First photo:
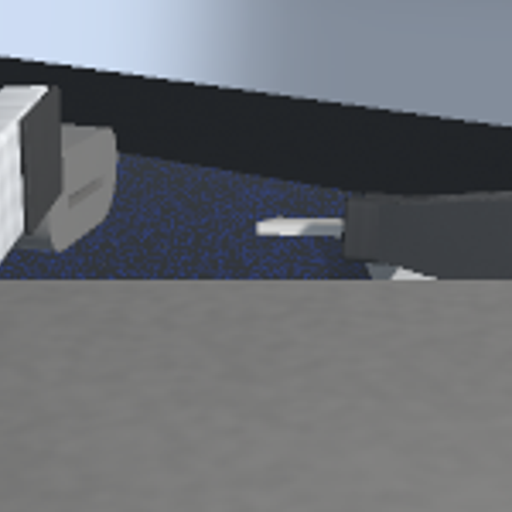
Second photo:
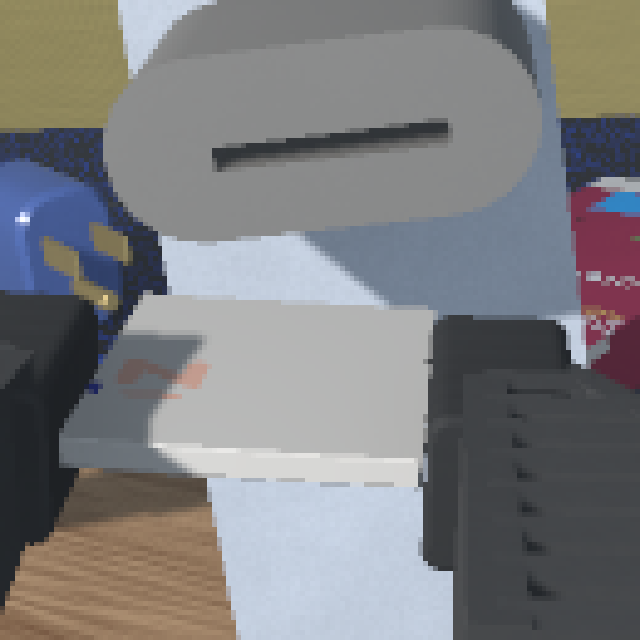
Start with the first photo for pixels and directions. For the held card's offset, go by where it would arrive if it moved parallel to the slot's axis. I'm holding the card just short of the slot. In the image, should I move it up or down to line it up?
up
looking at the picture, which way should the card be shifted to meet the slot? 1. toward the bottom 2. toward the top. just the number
2
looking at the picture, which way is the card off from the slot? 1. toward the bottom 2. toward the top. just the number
1
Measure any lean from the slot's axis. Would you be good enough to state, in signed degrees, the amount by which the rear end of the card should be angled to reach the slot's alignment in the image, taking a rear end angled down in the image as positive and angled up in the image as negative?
+4°
